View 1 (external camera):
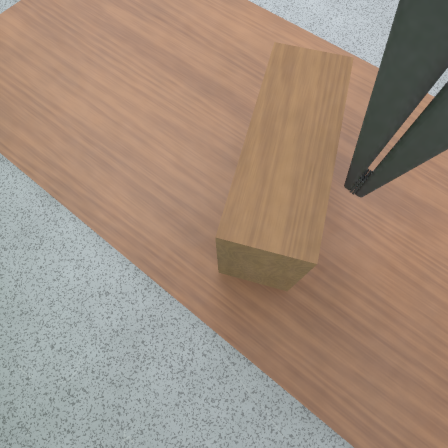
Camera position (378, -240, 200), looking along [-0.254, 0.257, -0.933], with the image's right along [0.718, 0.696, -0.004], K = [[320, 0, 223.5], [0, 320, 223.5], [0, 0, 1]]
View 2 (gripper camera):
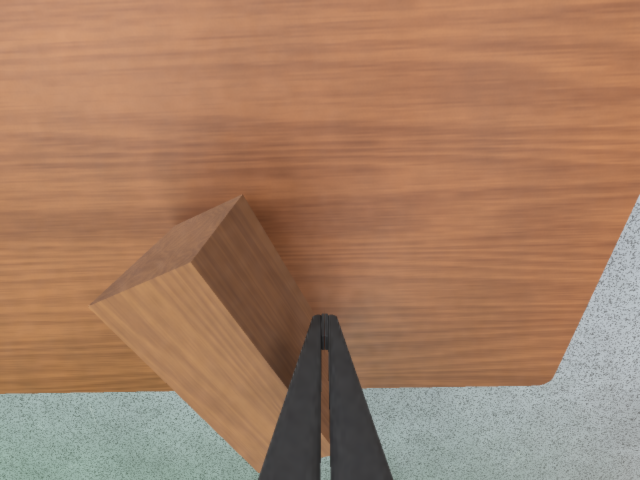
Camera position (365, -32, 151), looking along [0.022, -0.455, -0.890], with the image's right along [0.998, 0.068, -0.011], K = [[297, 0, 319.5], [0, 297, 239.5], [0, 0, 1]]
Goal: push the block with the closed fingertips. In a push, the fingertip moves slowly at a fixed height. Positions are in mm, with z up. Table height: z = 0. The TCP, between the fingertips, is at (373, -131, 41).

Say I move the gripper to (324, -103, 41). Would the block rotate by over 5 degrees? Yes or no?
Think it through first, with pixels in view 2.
The push goes from (324, 320) to (216, 263).
In view 2, it goes mostly left.
The center of mass is at (250, 332). Projected to the push's height, it's at (247, 341).
The push's line passes above the center of mass.
Pushing left, above the center of mass, turns it counterclockwise.
Answer: Yes
